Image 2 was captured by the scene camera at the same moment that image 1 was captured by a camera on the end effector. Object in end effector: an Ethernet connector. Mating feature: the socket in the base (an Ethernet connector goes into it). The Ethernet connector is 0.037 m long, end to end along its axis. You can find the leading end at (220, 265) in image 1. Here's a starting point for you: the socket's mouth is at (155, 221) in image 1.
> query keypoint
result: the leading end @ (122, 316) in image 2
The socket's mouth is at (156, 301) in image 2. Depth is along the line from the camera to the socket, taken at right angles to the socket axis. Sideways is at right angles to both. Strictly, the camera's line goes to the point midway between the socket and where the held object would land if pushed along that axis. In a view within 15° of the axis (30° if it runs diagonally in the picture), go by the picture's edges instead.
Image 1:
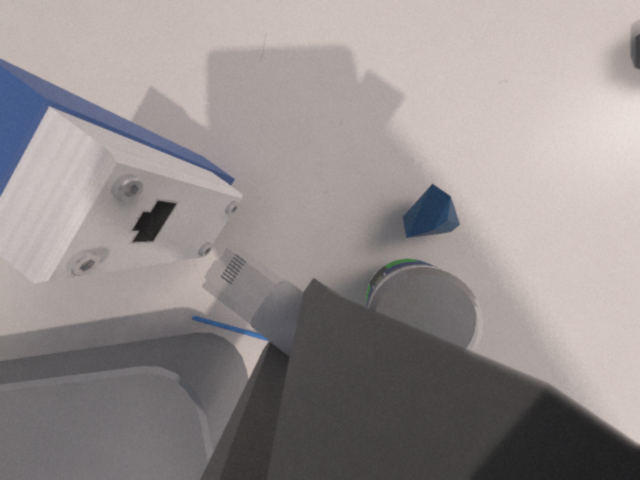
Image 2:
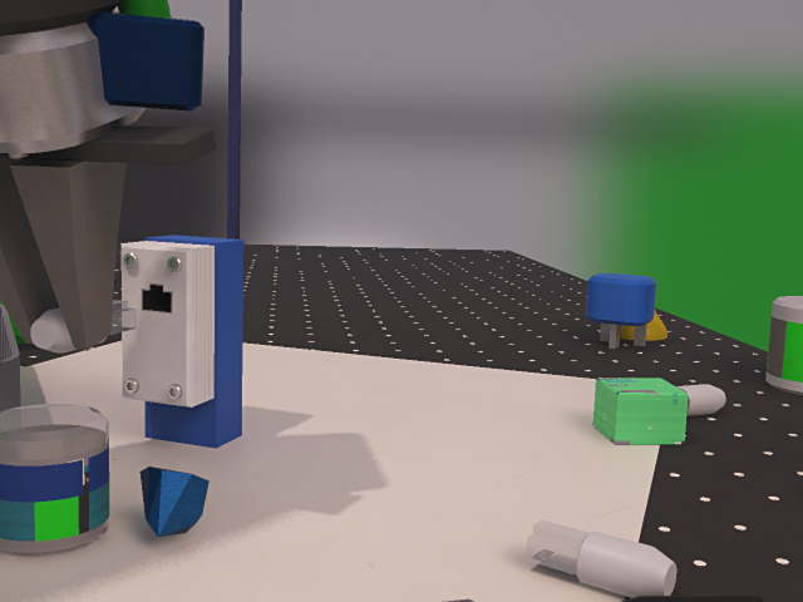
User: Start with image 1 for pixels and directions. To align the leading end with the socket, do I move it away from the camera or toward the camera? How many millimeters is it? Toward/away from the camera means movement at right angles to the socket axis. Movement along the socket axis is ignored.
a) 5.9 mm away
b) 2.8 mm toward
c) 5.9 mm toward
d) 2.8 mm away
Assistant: b
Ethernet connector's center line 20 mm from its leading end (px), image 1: (283, 313)
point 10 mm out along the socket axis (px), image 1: (185, 245)
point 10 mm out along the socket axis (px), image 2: (139, 304)
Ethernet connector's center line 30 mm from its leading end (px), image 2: (60, 330)
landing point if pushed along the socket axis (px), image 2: (156, 309)
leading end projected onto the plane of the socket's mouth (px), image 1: (163, 222)
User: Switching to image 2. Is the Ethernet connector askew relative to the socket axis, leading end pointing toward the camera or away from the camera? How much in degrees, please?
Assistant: 0°
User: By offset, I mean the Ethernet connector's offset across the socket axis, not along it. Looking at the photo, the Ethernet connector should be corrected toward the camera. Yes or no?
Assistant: Yes
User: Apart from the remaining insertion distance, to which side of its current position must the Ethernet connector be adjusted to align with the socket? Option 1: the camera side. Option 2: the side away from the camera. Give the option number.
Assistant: 1
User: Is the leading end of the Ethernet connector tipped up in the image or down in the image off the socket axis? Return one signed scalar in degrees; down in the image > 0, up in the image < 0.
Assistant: 0
